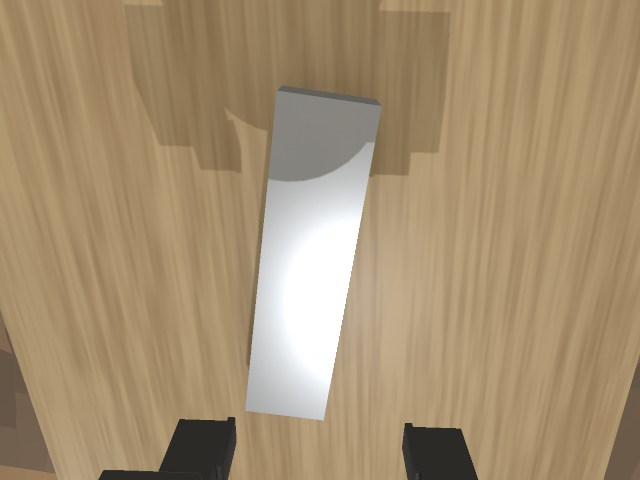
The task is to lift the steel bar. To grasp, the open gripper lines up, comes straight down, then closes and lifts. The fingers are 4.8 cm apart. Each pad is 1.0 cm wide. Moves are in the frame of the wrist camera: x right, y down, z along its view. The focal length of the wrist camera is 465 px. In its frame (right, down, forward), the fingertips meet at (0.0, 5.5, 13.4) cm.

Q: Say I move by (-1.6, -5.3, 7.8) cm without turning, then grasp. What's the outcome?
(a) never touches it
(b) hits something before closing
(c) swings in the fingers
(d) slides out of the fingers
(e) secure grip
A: b

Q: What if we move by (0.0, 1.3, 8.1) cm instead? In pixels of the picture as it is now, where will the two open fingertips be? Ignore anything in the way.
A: (267, 385) and (371, 388)

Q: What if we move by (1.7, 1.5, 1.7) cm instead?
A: (299, 453) and (447, 458)
